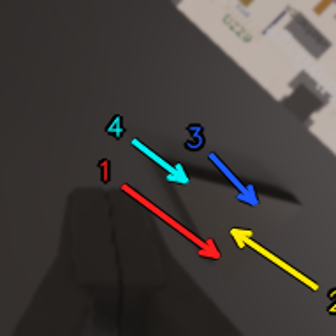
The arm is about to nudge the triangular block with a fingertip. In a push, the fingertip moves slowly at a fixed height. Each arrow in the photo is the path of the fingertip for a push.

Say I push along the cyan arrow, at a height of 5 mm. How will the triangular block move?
It slides along with almost no turn.
